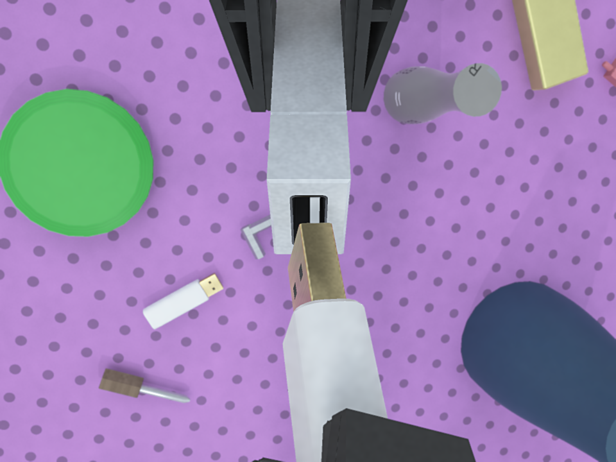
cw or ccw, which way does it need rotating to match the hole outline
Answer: ccw
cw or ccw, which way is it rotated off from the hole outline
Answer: cw
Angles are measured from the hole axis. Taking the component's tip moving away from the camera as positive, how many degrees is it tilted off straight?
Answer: -1.8°
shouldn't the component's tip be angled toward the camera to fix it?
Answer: no
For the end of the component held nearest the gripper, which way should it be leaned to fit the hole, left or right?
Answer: left
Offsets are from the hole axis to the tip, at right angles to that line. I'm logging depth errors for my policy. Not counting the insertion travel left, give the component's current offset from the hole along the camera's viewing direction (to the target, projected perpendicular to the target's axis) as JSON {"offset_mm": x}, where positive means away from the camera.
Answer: {"offset_mm": -2}
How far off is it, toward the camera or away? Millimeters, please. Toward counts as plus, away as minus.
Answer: +2 mm
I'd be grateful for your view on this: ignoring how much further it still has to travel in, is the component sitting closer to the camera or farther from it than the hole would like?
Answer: closer
